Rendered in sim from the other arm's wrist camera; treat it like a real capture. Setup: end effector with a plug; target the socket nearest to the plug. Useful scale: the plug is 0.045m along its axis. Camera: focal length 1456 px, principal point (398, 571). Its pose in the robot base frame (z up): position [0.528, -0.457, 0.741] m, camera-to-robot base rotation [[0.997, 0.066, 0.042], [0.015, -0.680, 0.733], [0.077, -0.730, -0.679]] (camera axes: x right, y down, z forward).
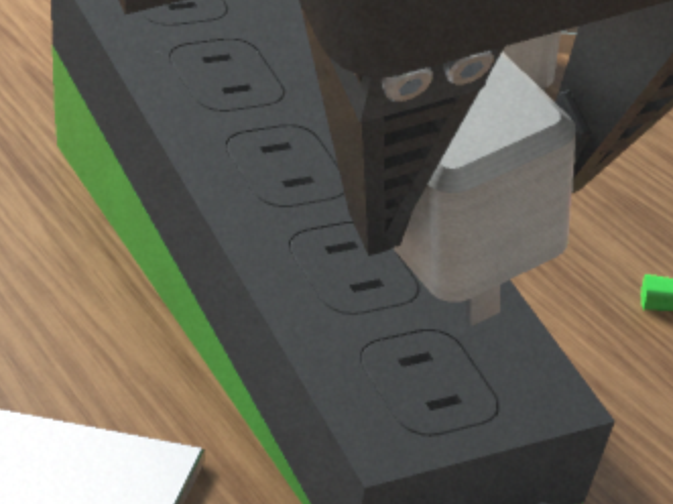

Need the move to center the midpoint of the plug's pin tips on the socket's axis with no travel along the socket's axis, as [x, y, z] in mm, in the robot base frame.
[-2.1, 3.9, 0.7]
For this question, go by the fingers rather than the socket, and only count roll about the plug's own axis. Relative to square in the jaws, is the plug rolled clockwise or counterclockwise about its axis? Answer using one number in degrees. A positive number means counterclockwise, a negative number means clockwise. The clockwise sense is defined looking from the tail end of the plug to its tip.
+6
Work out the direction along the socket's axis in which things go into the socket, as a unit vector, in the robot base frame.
[-0.08, 0.14, -0.99]
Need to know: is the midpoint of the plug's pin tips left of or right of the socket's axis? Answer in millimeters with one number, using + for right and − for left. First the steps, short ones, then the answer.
Tip at (464, 296), socket at (429, 380)
Gap along the axis ≈ 25.8 mm
Pushed straight in, it lands at (440, 396)
Its miss has a component of 13.7 px right
Scale that way ≈ 5.04 px/mm
Offset = 13.7 / 5.04 = 2.7 mm
Answer: +2.7
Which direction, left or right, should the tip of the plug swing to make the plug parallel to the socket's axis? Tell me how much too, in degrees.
left, 10°
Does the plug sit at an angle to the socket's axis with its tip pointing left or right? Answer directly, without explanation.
right
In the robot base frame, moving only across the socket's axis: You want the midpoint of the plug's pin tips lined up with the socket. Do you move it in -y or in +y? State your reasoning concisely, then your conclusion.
Move right ≈ -2.7 mm, along [0.99, -0.14, -0.10]
Move away from the camera ≈ 3.6 mm, along [0.15, 0.98, 0.13]
y: -2.7 × -0.14 + 3.6 × 0.98 = 3.9 mm
Answer: +y
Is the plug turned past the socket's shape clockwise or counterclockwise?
counterclockwise
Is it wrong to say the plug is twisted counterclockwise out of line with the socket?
No
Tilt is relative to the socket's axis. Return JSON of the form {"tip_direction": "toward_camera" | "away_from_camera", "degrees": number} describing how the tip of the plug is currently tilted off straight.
{"tip_direction": "away_from_camera", "degrees": 8}
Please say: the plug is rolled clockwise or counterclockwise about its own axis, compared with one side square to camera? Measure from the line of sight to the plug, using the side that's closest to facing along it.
counterclockwise
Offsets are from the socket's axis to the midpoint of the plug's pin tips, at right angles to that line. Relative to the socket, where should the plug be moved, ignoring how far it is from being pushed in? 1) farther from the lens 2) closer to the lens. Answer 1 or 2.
1
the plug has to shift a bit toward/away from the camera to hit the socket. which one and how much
away, 3.6 mm
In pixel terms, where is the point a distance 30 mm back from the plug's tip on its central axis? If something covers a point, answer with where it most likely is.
(462, 170)
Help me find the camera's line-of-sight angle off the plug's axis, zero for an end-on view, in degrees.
44°
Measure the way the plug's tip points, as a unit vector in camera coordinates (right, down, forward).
[0.05, 0.54, 0.84]
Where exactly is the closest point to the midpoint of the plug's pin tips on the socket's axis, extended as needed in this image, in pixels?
(452, 281)
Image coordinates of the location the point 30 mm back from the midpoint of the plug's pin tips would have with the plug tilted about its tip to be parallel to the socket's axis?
(497, 160)
